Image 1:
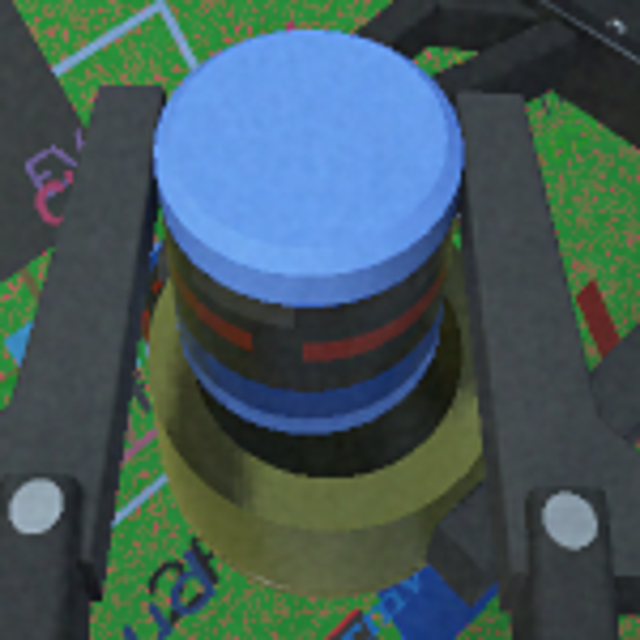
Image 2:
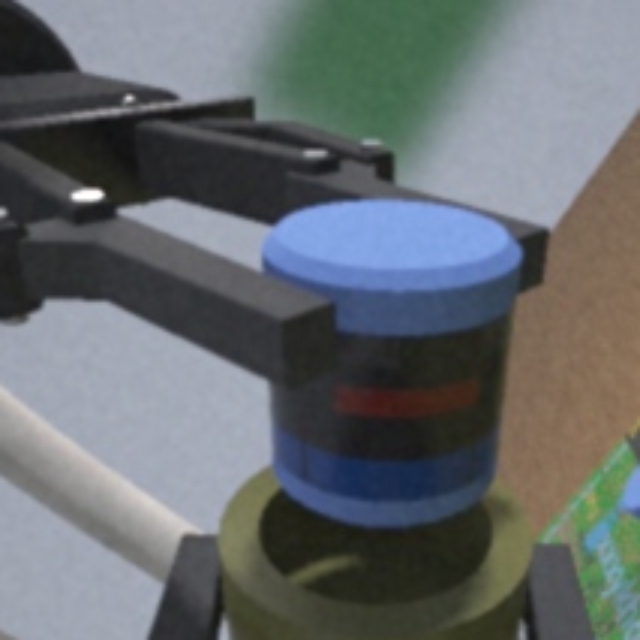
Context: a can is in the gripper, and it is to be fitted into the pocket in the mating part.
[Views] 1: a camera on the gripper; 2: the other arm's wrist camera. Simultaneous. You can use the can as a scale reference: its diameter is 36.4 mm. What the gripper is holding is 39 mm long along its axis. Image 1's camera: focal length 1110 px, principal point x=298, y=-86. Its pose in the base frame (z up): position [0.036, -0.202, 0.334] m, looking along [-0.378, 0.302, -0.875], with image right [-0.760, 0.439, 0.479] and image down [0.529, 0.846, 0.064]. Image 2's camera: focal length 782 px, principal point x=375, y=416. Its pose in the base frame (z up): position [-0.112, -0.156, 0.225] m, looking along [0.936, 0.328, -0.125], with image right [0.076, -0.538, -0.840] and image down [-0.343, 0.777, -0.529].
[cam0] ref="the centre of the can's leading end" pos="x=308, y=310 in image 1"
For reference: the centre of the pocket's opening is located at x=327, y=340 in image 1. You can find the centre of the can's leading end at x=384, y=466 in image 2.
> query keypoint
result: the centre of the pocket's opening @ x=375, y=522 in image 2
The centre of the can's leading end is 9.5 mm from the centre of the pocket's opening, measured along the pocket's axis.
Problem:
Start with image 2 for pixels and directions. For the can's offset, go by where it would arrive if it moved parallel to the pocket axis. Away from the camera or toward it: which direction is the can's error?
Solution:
Away from the camera.
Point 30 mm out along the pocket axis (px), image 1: x=331, y=217
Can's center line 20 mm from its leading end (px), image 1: x=308, y=225
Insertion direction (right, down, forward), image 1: [0.00, 0.77, 0.64]
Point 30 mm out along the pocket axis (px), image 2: x=378, y=359
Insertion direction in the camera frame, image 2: [-0.02, 0.87, 0.50]
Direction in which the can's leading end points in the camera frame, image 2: [-0.02, 0.87, 0.49]
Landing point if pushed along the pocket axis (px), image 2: x=383, y=512
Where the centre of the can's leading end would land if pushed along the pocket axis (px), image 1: x=308, y=346
